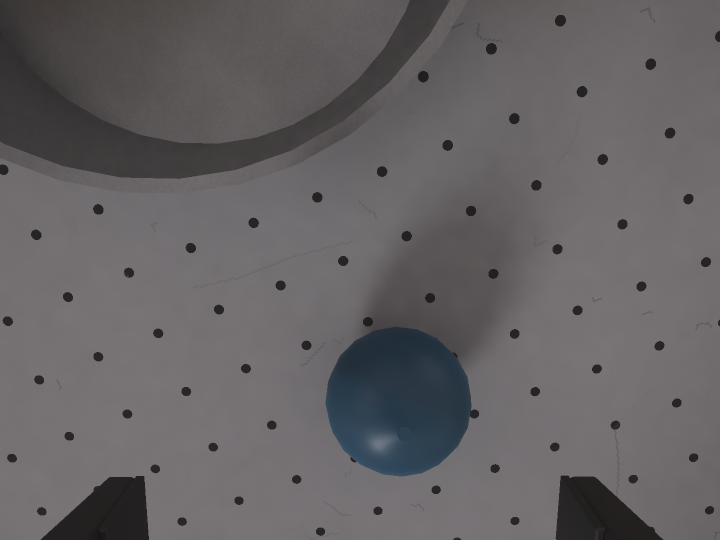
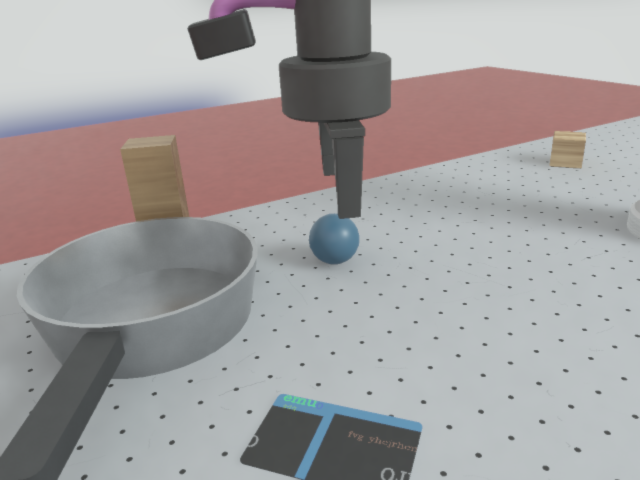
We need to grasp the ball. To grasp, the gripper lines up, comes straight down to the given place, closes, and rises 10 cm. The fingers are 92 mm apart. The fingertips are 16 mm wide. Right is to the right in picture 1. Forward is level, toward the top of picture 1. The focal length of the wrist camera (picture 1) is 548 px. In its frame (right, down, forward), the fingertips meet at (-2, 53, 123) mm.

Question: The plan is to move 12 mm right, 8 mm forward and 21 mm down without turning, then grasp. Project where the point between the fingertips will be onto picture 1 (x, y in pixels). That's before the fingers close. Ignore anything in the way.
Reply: (398, 427)

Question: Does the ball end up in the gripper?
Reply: No
